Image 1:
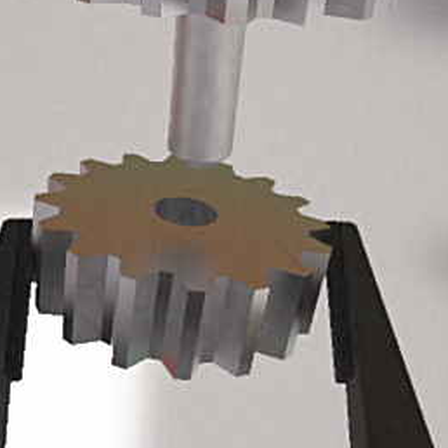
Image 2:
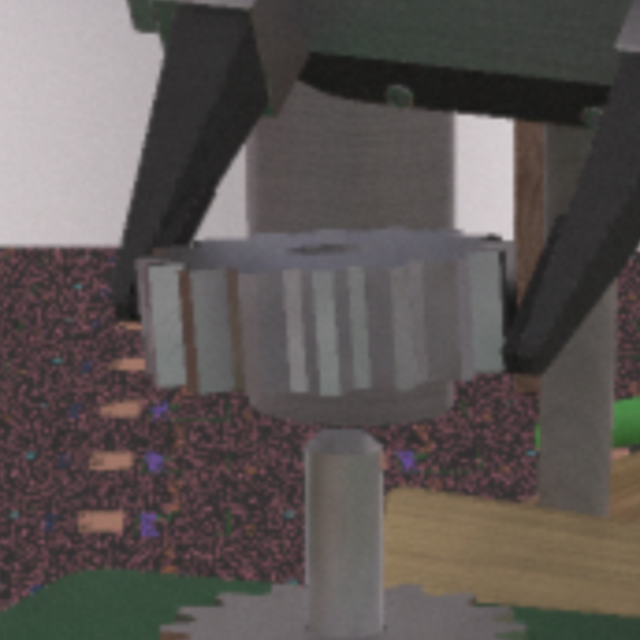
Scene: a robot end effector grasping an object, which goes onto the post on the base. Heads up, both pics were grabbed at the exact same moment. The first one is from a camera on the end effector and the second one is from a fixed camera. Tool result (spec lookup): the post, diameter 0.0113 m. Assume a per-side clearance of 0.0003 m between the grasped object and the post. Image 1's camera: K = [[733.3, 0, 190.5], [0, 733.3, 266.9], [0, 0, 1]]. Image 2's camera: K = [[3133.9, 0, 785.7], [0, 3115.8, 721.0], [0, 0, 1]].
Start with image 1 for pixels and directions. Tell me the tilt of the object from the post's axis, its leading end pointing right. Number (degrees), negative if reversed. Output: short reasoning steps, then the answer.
Leading end at (185, 211)
10 mm back along its center line: (178, 258)
If it were straight, that would be at (181, 258)
The difference has a component of 3.4 px left
At about 5.34 px/mm, that's 3.4 / 5.34 = 0.6 mm
Its back end leans asin(0.6 / 10) = 3° that way, so its leading end points right
=> 3
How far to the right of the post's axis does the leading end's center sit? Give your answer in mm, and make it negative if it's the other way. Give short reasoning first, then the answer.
Leading end at (185, 211), post at (198, 159)
Gap along the axis ≈ 9.6 mm
Pushed straight on, it lands at (189, 162)
Its miss has a component of 9.3 px left
Scale that way ≈ 5.74 px/mm
Offset = 9.3 / 5.74 = 1.6 mm
=> -1.6
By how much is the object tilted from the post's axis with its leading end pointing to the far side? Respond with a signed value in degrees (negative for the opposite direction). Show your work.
Leading end at (185, 211)
10 mm back along its center line: (178, 258)
If it were straight, that would be at (181, 258)
The difference has a component of 0.7 px to the near side
At about 2.74 px/mm, that's 0.7 / 2.74 = 0.3 mm
Its back end leans asin(0.3 / 10) = 2° that way, so its leading end points to the far side
=> 2
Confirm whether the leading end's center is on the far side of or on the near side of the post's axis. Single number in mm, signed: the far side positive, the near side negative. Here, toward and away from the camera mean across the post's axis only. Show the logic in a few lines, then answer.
Image 1: leading end at (185, 211), post at (198, 159)
Image 2: leading end at (334, 366), post at (342, 433)
Let g be the gap along the axis, d the offset away from image 1's camera, and s the offset to the right in image 1
s ≈ -1.6 mm
In image 1 it looks 9.4 mm out along the axis: 0.92 g - 0.39 d = 9.4
In image 2 it looks -1.1 mm across the axis (right is positive): -0.3 d + 0.95 s = -1.1
Solving: g = 9.6 mm, d = -1.4 mm
=> -1.4
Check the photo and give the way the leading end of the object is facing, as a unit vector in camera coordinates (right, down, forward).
[0.14, -0.86, -0.50]
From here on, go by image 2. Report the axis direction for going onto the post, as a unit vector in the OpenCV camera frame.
[-0.03, 0.95, 0.30]
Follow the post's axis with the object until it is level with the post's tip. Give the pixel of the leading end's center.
(335, 430)
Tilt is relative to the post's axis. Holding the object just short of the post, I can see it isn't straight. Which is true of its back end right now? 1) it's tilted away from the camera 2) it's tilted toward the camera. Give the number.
1
